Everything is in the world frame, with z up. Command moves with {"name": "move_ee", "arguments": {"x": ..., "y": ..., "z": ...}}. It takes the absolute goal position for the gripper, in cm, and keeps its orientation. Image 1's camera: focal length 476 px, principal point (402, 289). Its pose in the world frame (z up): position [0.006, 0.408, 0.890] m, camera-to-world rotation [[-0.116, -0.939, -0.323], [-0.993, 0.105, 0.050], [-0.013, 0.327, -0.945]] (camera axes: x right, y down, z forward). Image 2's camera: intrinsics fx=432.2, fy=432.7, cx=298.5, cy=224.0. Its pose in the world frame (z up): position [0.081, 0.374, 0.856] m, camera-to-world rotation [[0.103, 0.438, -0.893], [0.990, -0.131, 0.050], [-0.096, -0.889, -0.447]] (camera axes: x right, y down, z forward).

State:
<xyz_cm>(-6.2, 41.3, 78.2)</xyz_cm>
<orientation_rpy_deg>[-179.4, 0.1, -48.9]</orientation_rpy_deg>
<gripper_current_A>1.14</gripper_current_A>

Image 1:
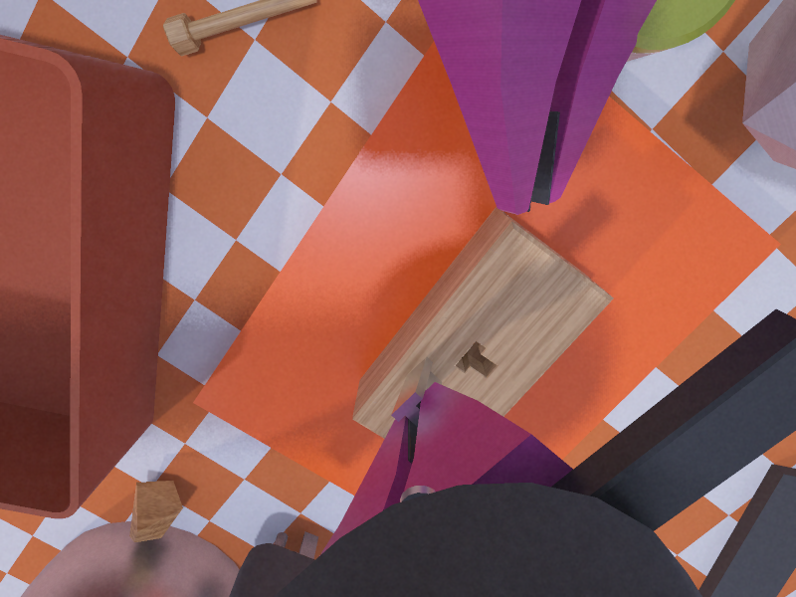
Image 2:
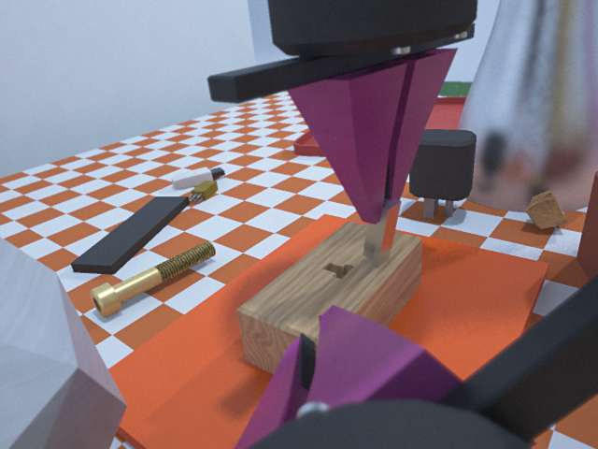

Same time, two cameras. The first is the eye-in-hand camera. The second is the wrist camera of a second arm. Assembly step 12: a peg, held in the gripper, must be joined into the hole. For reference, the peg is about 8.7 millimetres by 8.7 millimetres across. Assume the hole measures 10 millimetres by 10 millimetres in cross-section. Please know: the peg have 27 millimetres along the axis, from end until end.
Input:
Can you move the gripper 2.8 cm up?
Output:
{"name": "move_ee", "arguments": {"x": -6.2, "y": 41.3, "z": 81.0}}

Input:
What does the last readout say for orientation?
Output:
[-179.4, 0.1, -48.9]

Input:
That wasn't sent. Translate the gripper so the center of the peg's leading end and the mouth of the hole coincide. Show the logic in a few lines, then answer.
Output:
Now at (-6.2, 41.3, 78.2)
Move by (0.2, -1.6, -0.1)
x: -6.2 + 0.2 = -6.0
y: 41.3 - 1.6 = 39.7
z: 78.2 - 0.1 = 78.1
Final answer: {"name": "move_ee", "arguments": {"x": -6.0, "y": 39.7, "z": 78.1}}
